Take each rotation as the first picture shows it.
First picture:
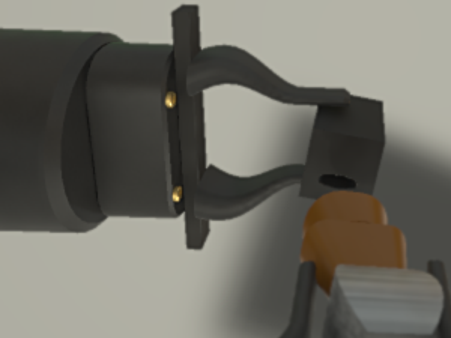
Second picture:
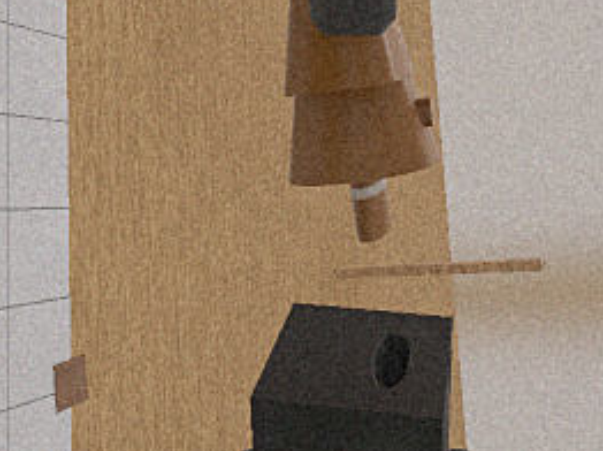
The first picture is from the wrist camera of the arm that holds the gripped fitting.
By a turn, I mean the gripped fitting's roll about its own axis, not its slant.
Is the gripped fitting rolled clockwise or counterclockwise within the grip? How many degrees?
13° clockwise
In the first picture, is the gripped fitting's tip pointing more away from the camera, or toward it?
away
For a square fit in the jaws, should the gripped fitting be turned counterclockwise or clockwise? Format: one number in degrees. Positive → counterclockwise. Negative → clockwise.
13
